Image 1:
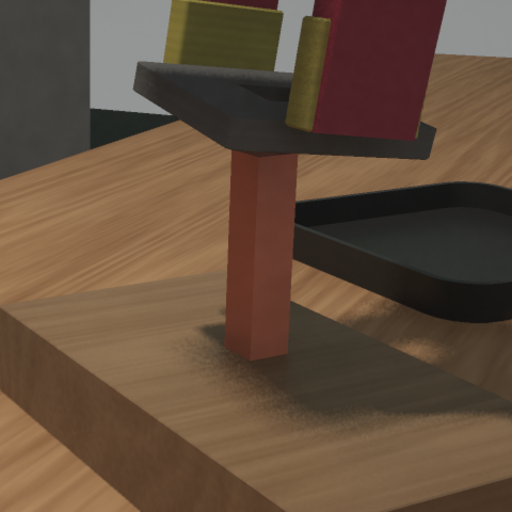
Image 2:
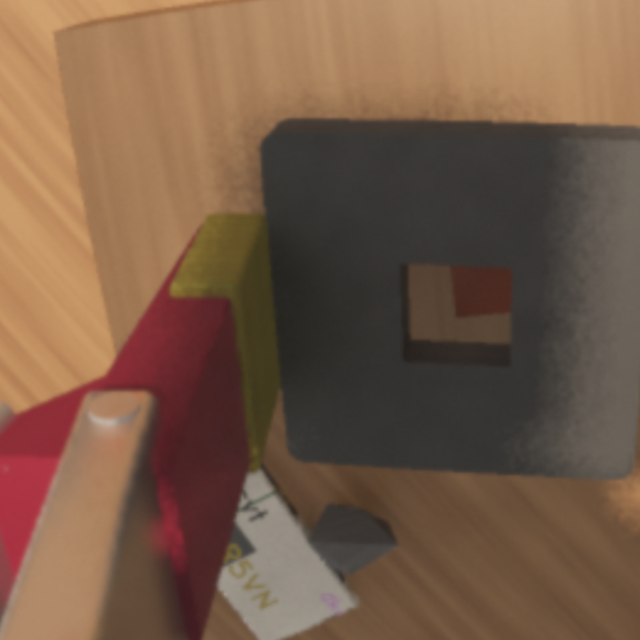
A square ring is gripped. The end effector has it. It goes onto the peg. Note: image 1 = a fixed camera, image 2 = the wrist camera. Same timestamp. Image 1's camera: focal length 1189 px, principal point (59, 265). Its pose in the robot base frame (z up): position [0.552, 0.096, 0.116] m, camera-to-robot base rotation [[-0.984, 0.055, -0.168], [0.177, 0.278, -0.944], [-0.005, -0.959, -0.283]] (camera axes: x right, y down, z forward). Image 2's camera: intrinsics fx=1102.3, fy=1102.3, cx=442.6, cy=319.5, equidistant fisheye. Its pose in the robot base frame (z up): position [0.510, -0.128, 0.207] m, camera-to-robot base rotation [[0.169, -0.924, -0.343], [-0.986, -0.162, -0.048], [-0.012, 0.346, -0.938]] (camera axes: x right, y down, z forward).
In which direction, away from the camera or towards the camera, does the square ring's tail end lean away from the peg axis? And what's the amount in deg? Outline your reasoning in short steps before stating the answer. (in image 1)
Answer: If it were straight, the square ring would be seen about 80° from end-on
It's seen about 78° from end-on
Its tail end leans 80 - 78 = 2° towards the camera, so its leading end points away from the camera
Answer: 2 degrees towards
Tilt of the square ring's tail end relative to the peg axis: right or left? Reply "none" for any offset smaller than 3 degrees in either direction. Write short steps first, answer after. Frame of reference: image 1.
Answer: Leading end at (274, 123)
10 mm back along its center line: (284, 75)
If it were straight, that would be at (276, 74)
The difference has a component of 7.9 px right
At about 4.97 px/mm, that's 7.9 / 4.97 = 1.6 mm
Its tail end leans asin(1.6 / 10) = 9° that way, so its leading end points left
Answer: right
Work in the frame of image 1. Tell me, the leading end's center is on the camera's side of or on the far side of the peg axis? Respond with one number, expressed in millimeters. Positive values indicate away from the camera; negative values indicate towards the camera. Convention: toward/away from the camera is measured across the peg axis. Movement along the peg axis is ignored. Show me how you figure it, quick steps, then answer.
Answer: Image 1: leading end at (274, 123), peg at (264, 151)
Image 2: leading end at (461, 294), peg at (489, 279)
Let g be the gap along the axis, d the offset away from image 1's camera, and s the offset to the right in image 1
s ≈ 1.8 mm
In image 1 it looks 5.9 mm out along the axis: 0.98 g + 0.19 d = 5.9
In image 2 it looks -3.7 mm across the axis (right is positive): 0.81 d - 0.58 s = -3.7
Solving: g = 6.7 mm, d = -3.3 mm
Answer: -3.3
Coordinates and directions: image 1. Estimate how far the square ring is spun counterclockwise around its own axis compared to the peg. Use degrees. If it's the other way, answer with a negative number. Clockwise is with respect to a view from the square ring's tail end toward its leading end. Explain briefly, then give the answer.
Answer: Across its leading end, its midline runs from (174, 117) to (367, 128)
Matched to the peg, that would run from (180, 120) to (361, 125)
So it's rolled about 6° clockwise
Answer: -6
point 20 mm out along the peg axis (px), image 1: (268, 55)
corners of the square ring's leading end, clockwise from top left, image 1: (129, 88), (310, 100), (433, 160), (228, 150)
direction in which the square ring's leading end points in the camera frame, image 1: [-0.14, 0.93, 0.35]
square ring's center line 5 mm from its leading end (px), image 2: (457, 312)
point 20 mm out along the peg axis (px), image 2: (494, 333)
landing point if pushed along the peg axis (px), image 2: (461, 278)
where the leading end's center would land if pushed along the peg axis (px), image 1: (272, 154)
